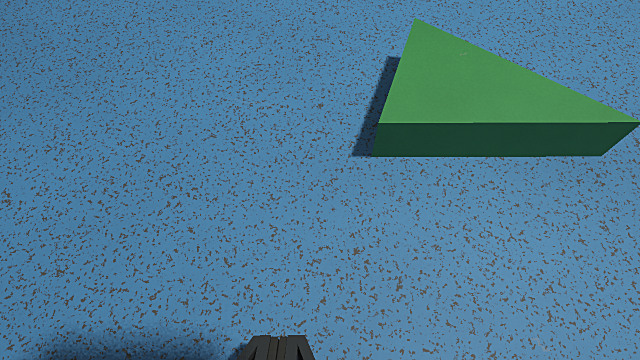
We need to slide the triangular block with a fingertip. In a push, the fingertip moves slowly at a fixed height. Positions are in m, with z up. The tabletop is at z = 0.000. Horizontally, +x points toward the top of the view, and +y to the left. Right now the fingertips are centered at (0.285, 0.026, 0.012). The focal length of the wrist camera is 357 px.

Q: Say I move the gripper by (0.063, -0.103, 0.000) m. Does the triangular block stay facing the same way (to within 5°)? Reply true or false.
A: false
